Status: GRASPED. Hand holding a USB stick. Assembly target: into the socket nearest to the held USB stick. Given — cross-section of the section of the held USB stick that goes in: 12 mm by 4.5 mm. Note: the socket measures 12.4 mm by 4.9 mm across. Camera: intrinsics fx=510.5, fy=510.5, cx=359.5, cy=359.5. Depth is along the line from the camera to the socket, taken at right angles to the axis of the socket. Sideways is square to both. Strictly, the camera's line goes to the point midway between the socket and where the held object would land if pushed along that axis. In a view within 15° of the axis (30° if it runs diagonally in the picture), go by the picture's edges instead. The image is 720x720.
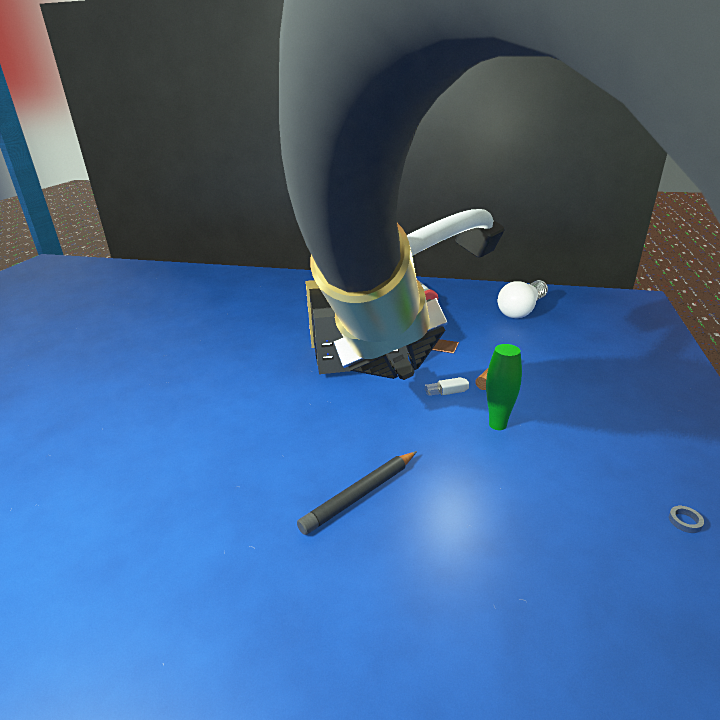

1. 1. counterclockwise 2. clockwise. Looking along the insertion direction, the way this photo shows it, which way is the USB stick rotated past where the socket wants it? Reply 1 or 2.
1
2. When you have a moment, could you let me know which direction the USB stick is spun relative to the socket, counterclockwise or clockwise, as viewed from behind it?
Counterclockwise
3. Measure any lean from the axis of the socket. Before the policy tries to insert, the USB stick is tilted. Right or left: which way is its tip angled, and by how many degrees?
Left, 3 degrees
